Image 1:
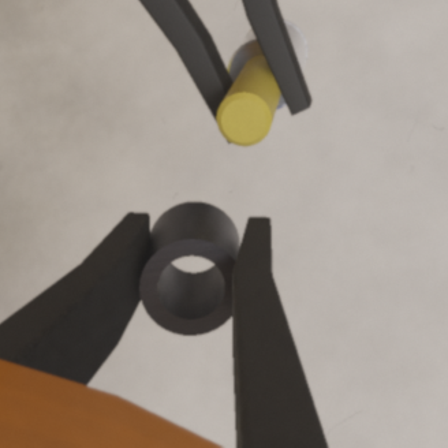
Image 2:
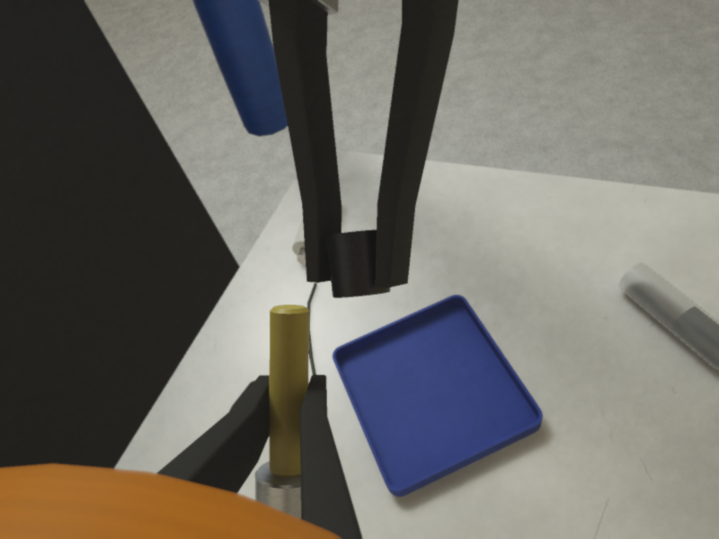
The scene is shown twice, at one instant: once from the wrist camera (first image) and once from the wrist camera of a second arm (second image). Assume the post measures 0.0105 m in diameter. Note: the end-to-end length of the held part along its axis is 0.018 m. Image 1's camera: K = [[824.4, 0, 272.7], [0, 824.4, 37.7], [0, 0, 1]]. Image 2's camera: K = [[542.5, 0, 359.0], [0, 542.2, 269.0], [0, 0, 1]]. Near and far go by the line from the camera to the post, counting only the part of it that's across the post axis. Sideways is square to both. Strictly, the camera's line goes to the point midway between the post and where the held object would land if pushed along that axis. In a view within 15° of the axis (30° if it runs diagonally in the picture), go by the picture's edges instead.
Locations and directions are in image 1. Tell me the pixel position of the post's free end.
(243, 120)

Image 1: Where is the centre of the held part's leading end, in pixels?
(194, 244)

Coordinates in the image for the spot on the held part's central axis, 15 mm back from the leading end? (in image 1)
(191, 279)

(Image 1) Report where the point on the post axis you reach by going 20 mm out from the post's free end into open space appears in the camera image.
(230, 150)

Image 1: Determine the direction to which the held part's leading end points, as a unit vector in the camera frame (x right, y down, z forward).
[-0.07, -0.16, 0.99]

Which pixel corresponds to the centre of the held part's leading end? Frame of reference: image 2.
(361, 294)

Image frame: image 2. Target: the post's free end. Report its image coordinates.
(289, 306)

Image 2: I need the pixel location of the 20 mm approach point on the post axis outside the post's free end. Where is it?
(289, 231)

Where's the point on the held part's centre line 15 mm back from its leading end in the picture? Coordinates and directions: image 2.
(356, 244)

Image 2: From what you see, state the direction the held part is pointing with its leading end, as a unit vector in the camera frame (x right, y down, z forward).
[0.11, 0.99, 0.00]

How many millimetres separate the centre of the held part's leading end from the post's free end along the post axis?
1.3 mm

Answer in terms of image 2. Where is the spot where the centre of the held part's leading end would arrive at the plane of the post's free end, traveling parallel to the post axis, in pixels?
(361, 299)

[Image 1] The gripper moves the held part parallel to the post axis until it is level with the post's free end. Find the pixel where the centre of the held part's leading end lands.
(195, 241)

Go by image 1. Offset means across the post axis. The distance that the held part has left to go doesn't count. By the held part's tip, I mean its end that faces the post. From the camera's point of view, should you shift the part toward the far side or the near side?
The near side

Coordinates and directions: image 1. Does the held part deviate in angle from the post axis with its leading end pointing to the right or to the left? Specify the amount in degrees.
Left, 8°

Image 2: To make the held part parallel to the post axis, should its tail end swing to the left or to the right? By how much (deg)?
Right, 7°

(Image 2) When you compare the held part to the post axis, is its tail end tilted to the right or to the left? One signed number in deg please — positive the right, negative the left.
-7
